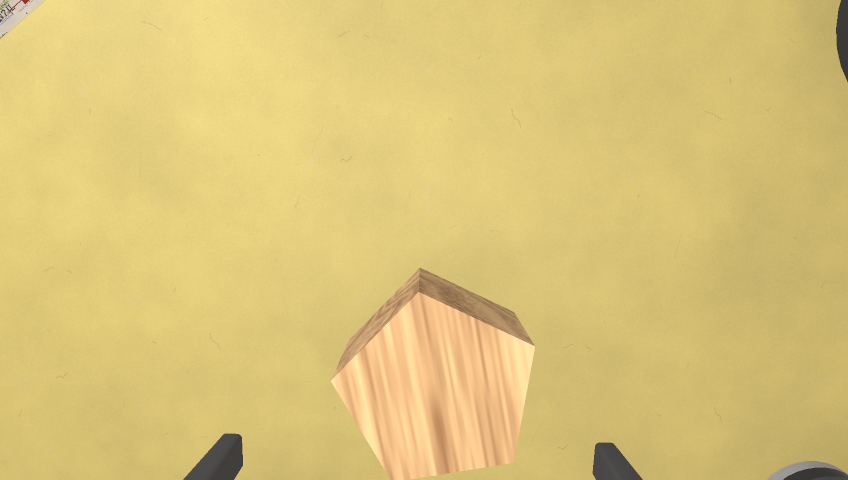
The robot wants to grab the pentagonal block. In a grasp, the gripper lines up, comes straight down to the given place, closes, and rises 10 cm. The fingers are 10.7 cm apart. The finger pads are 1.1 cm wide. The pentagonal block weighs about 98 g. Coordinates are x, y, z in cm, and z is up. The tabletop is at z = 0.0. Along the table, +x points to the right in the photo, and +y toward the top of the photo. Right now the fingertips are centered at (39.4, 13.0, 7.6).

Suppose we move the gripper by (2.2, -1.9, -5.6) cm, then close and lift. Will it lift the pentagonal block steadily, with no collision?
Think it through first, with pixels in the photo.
Open fingertips: (348, 411) and (595, 416)
Their height above the table: 2.0 cm
Way in: clear.
The fingers overlap it by 2.1 cm from their tips.
Width at the pads: 5.9 cm
Once gripped, the pads press on it about 20° from head-on.
Weight: about 98 g
Center of mass: (436, 371), 1.9 cm horizontally from the middle of where it's gripped
The pads can hold that.
Answer: Yes.
